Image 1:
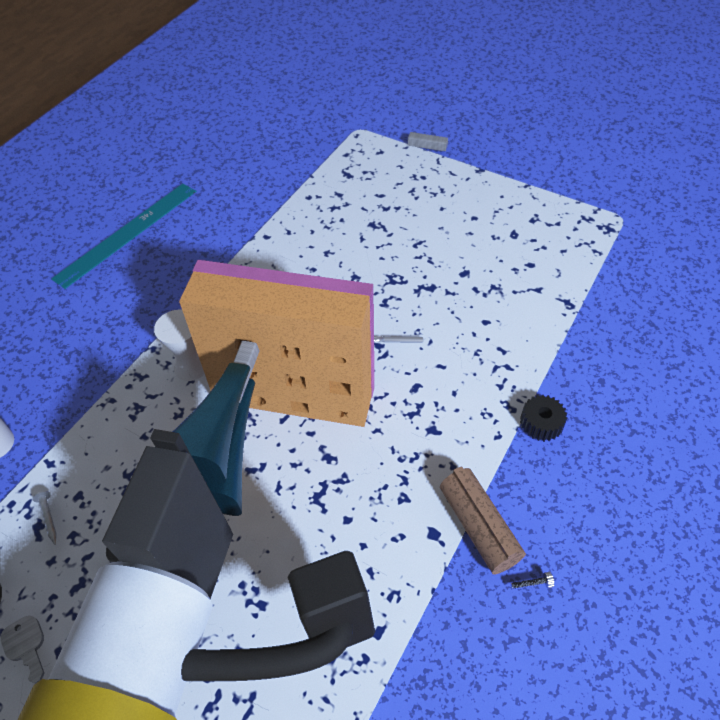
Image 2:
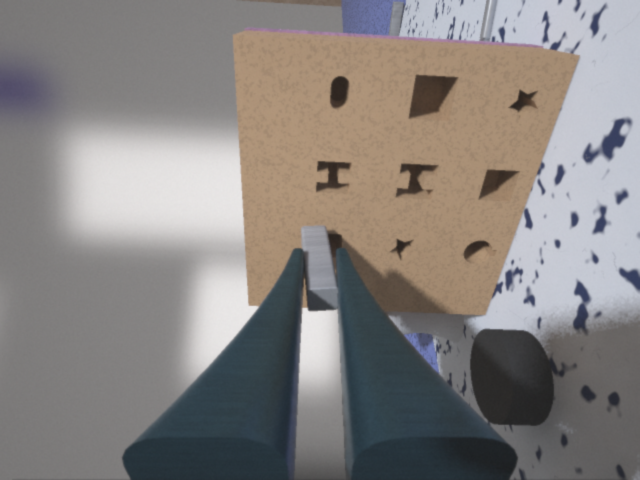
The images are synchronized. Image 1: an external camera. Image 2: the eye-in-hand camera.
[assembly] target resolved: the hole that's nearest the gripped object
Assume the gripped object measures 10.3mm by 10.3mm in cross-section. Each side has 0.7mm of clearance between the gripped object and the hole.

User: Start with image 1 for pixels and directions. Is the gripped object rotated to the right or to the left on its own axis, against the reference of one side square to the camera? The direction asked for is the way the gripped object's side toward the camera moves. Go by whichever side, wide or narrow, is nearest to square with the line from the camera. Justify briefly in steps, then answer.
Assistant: Across its leading end, its midline runs from (243, 344) to (258, 346)
Square to the camera, that would run from (243, 342) to (258, 348)
So it's rolled about 24° to the left
Answer: Left
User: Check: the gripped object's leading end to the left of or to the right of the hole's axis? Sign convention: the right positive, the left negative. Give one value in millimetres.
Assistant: 4.2
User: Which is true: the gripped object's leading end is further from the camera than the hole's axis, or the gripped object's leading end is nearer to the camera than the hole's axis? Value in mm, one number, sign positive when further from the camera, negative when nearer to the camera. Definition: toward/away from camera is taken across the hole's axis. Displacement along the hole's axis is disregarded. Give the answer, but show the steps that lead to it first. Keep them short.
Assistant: Image 1: leading end at (250, 345), hole at (243, 345)
Image 2: leading end at (313, 236), hole at (328, 245)
Let g be the gap along the axis, d the offset away from image 1's camera, and s the offset to the right in image 1
s ≈ 4.2 mm
In image 1 it looks -1.4 mm out along the axis: 0.83 g + 0.55 d = -1.4
In image 2 it looks -5.8 mm across the axis (right is positive): 0.9 d + 0.44 s = -5.8
Solving: g = 3.9 mm, d = -8.5 mm
Answer: -8.5
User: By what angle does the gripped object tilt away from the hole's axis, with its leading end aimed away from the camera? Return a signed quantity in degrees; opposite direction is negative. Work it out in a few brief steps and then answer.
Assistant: If it were straight, the gripped object would be seen about 56° from end-on
It's seen about 62° from end-on
Its rear end leans 62 - 56 = 6° further from the camera, so its leading end points nearer to the camera
Answer: -6
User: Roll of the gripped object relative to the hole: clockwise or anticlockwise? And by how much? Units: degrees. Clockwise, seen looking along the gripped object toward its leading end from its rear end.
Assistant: 3° anticlockwise
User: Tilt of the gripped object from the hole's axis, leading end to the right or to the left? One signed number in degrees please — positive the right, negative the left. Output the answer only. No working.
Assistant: 0
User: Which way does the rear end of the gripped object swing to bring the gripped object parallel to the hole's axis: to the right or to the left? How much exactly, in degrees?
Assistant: 0°
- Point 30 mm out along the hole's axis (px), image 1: (229, 382)
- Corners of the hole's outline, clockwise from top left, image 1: (233, 338), (251, 341), (253, 352), (236, 349)
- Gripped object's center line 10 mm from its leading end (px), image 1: (245, 358)
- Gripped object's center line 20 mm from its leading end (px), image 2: (318, 265)
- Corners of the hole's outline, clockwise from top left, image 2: (315, 233), (343, 234), (340, 257), (314, 256)
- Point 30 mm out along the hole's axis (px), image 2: (329, 289)
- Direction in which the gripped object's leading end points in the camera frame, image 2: [-0.09, -0.56, 0.83]
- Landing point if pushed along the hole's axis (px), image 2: (313, 231)
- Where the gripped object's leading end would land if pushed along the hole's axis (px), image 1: (252, 340)
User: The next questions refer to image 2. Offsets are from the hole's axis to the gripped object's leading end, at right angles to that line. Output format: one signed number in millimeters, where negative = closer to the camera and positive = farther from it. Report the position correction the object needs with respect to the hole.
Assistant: 7.3
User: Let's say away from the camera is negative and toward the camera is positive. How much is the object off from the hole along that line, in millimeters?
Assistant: +7.3 mm
